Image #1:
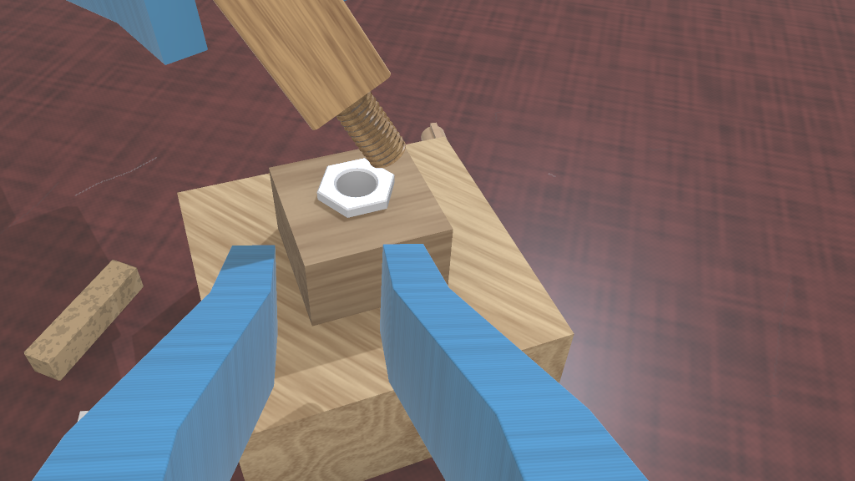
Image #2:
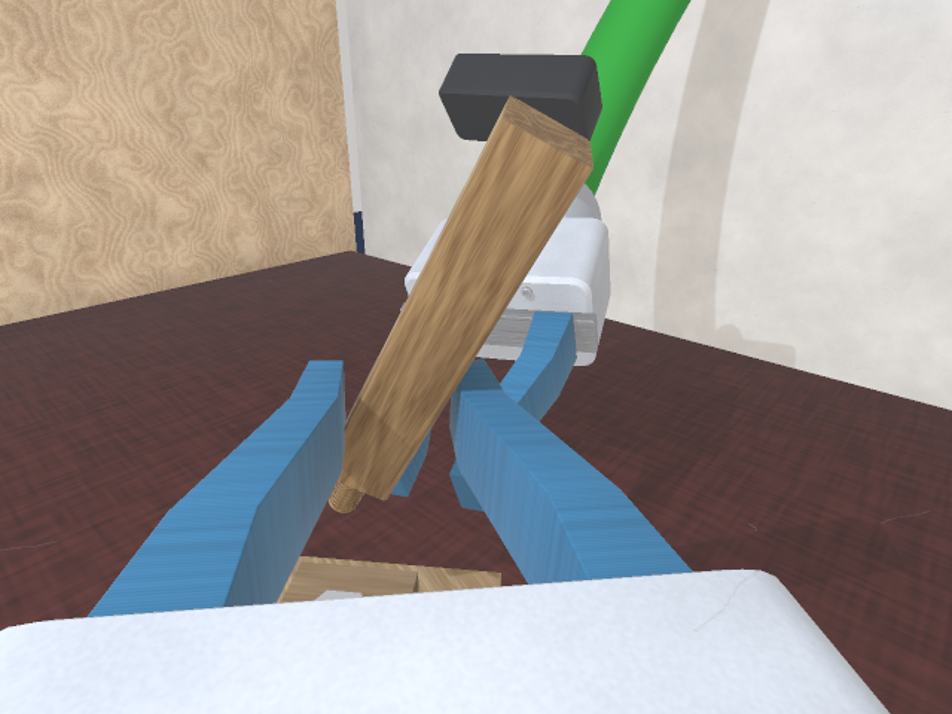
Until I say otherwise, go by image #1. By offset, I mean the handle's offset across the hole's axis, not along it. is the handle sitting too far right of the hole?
yes

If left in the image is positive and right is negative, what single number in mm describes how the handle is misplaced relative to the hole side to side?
-8.5 mm

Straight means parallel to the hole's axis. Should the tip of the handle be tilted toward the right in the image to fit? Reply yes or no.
no

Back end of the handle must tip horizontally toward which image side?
Right

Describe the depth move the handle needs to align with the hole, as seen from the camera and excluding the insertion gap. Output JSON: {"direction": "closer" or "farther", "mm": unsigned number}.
{"direction": "farther", "mm": 20.4}

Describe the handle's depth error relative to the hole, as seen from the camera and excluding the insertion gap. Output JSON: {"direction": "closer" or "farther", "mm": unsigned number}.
{"direction": "closer", "mm": 20.4}

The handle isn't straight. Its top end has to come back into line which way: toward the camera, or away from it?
toward

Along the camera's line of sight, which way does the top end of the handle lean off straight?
Away from the camera
